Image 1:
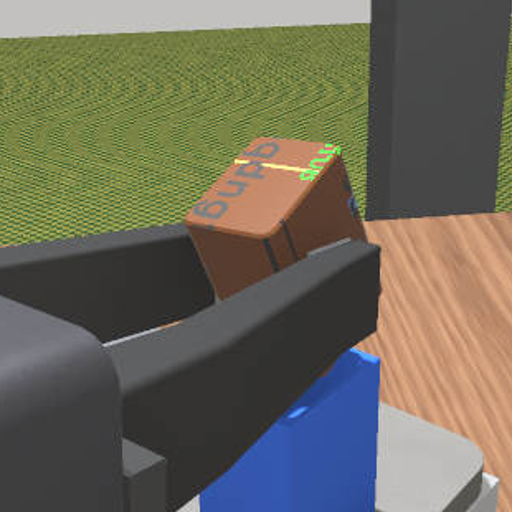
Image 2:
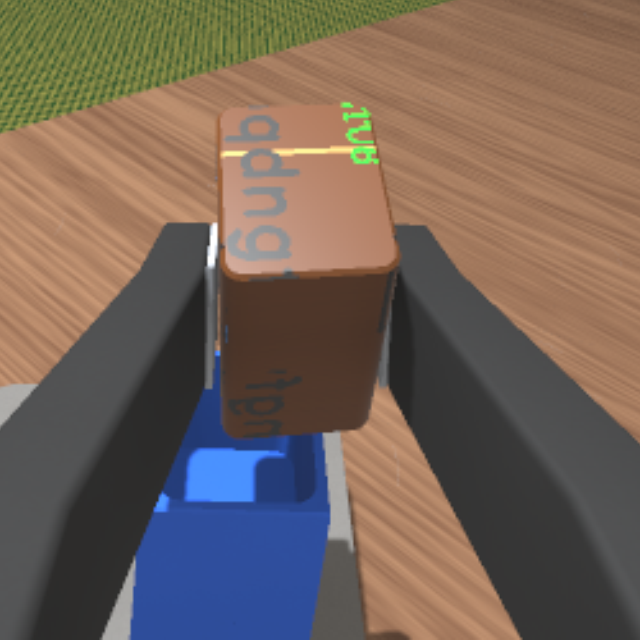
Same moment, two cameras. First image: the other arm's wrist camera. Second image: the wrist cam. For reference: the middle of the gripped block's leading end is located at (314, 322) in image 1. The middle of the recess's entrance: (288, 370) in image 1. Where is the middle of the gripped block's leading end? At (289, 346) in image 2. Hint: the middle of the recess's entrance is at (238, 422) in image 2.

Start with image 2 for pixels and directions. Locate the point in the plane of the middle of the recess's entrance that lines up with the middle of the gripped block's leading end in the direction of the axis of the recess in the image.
(279, 420)
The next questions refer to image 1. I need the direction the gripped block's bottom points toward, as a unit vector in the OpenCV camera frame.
[0.28, 0.77, 0.57]
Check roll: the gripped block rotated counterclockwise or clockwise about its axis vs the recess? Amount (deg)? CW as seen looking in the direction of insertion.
4 deg counterclockwise
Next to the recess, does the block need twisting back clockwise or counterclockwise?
clockwise
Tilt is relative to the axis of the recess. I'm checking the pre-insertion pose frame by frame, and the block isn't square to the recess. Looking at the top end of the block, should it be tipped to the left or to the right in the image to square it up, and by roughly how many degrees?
To the right, about 15°
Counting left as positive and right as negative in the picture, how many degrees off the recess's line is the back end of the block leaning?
15°
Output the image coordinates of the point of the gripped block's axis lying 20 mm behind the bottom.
(291, 260)
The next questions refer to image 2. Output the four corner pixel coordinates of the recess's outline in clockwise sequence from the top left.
(171, 353), (306, 359), (318, 504), (153, 499)
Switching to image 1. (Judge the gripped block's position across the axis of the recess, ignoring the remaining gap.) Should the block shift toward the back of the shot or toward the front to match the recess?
Toward the back
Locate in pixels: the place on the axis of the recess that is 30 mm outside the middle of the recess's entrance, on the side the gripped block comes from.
(287, 261)
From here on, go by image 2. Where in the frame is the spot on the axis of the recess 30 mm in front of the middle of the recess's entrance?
(256, 275)
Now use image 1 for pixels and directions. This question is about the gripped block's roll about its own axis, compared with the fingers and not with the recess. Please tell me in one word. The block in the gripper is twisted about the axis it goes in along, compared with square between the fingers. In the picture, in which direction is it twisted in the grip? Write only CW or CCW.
CCW
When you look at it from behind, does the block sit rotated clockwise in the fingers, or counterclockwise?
counterclockwise
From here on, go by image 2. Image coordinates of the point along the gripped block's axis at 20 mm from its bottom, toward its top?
(295, 276)
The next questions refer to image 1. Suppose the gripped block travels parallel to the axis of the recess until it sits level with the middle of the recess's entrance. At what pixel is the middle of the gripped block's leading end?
(313, 379)
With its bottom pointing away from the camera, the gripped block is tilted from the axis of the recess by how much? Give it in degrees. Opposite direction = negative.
13
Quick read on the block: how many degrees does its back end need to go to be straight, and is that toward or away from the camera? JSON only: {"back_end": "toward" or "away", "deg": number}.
{"back_end": "away", "deg": 13}
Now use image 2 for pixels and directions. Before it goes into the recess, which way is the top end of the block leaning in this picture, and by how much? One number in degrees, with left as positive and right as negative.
2°
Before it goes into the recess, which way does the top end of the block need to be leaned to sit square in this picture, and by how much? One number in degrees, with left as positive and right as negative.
-2°
